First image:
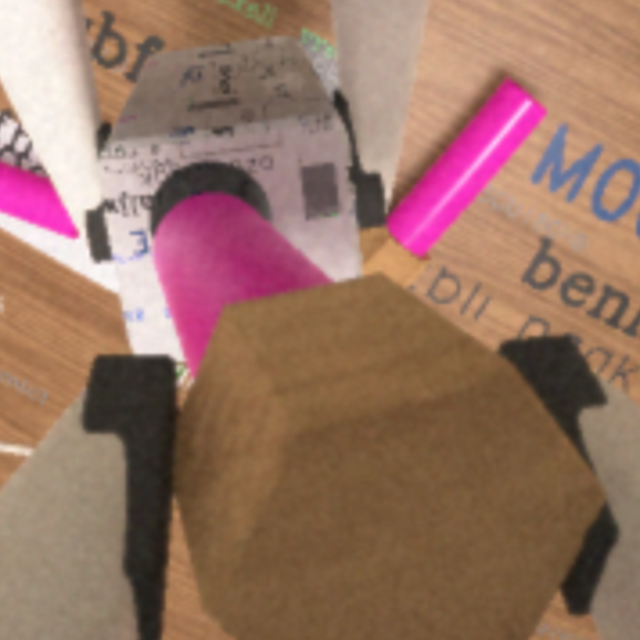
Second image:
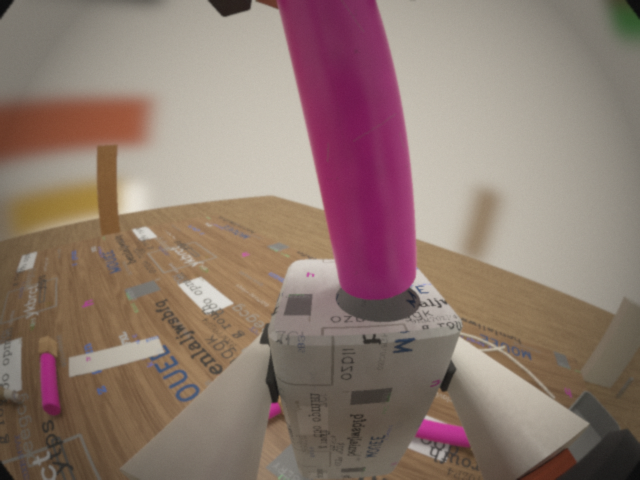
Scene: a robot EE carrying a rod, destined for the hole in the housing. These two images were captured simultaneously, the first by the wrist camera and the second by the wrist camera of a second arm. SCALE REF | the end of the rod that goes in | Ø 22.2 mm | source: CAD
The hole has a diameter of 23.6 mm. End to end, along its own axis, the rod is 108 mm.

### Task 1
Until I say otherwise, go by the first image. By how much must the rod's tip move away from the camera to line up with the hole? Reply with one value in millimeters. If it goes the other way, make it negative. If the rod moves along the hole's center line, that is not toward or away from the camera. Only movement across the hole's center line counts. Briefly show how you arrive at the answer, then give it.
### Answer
The first image: tip at [210, 250], hole at [210, 219]
The second image: tip at [377, 277], hole at [378, 297]
Let g be the gap along the axis, d the offset away from the first image's camera, and s the offset to the right in the first image
s ≈ 0.4 mm
In the first image it looks 5.7 mm out along the axis: 0.36 g + 0.93 d = 5.7
In the second image it looks 5.7 mm out along the axis: 0.87 g + 0.5 d - 0.03 s = 5.7
Solving: g = 3.9 mm, d = 4.6 mm
So: -4.6
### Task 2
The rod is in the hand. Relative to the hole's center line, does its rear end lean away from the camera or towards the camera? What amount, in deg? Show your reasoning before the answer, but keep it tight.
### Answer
Tip at [210, 250]
50 mm back along its center line: [264, 331]
If it were straight, that would be at [203, 391]
The difference has a component of 57.6 px towards the camera
At about 6.38 px/mm, that's 57.6 / 6.38 = 9.0 mm
Its rear end leans asin(9.0 / 50) = 10° that way, so its tip points away from the camera
So: Towards, 10°
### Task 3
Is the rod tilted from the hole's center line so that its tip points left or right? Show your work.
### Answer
Tip at [210, 250]
50 mm back along its center line: [264, 331]
If it were straight, that would be at [203, 391]
The difference has a component of 56.7 px right
At about 7.49 px/mm, that's 56.7 / 7.49 = 7.6 mm
Its rear end leans asin(7.6 / 50) = 9° that way, so its tip points left
So: Left
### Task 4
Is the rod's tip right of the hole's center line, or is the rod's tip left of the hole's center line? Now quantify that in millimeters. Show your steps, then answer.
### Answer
Tip at [210, 250], hole at [210, 219]
Gap along the axis ≈ 4.0 mm
Pushed straight in, it lands at [211, 242]
Its miss has a component of 2.3 px right
Scale that way ≈ 5.22 px/mm
Offset = 2.3 / 5.22 = 0.4 mm
So: Right, 0.4 mm
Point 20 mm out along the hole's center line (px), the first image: [207, 261]
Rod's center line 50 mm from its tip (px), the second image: [348, 88]
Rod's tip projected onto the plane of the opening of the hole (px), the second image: [376, 289]
